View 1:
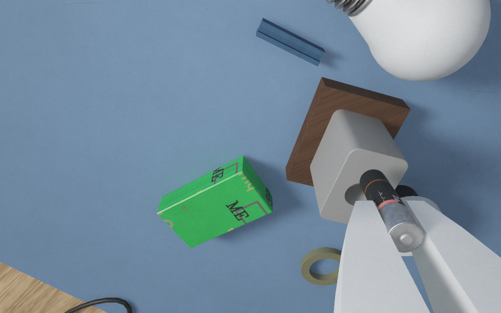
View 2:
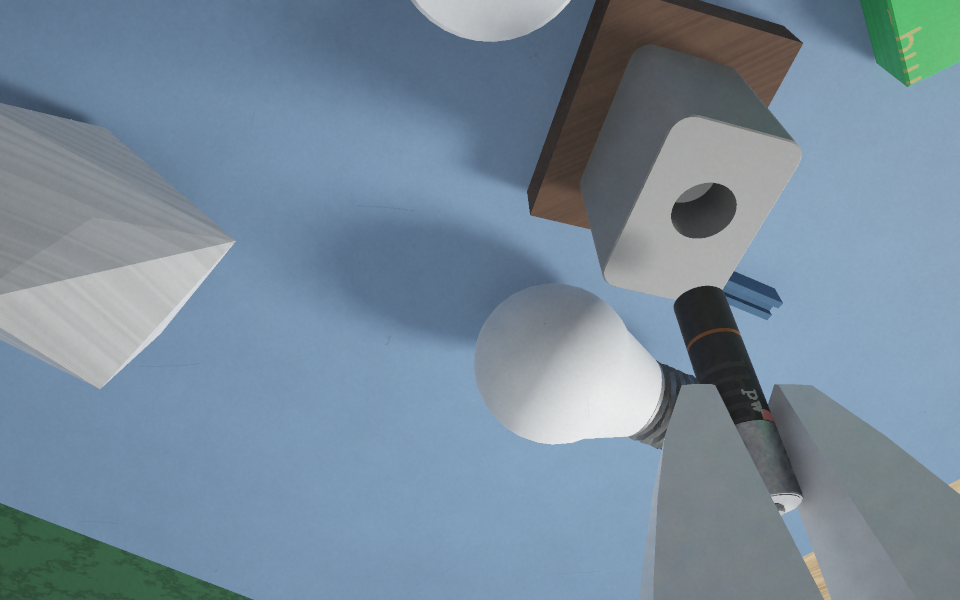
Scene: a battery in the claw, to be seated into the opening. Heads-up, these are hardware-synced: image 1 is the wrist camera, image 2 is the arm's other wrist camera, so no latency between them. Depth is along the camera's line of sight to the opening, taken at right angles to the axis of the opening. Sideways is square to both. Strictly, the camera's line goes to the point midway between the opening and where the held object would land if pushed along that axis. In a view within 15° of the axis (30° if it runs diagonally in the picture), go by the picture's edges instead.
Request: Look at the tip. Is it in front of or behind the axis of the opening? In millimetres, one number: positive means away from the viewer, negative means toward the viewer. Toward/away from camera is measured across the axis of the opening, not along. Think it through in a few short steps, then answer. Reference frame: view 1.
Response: View 1: tip at [372, 180], opening at [359, 194]
View 2: tip at [698, 300], opening at [703, 211]
Let g be the gap along the axis, d the offset away from view 1's camera, and s the offset to the right in view 1
s ≈ 7.3 mm
In view 1 it looks -3.7 mm out along the axis: 0.65 g + 0.76 d - 0.02 s = -3.7
In view 2 it looks 15.9 mm out along the axis: 0.58 g - 0.81 d - 0.09 s = 15.9
Solving: g = 10.0 mm, d = -13.3 mm
=> -13.3
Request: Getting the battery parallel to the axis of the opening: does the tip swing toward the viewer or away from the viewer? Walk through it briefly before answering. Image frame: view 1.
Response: Tip at [372, 180]
30 mm back along its center line: [392, 215]
If it were straight, that would be at [395, 232]
The difference has a component of 14.9 px toward the viewer
At about 2.13 px/mm, that's 14.9 / 2.13 = 7.0 mm
Its back end leans asin(7.0 / 30) = 13° that way, so its tip points away from the viewer
=> Toward
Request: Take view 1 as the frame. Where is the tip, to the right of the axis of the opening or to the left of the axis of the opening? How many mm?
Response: Right, 7.3 mm
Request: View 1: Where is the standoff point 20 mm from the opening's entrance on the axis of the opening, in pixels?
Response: [370, 225]
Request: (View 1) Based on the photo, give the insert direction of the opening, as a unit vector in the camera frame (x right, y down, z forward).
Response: [0.02, -0.54, 0.84]
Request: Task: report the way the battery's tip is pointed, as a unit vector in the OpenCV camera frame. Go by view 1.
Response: [0.08, -0.33, 0.94]
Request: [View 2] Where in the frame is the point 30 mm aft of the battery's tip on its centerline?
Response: [745, 431]
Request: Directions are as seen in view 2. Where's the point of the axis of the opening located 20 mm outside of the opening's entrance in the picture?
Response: [732, 269]
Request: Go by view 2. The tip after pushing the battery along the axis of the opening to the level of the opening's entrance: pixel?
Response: [686, 272]
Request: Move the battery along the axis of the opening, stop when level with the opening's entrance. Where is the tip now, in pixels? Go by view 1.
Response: [366, 167]
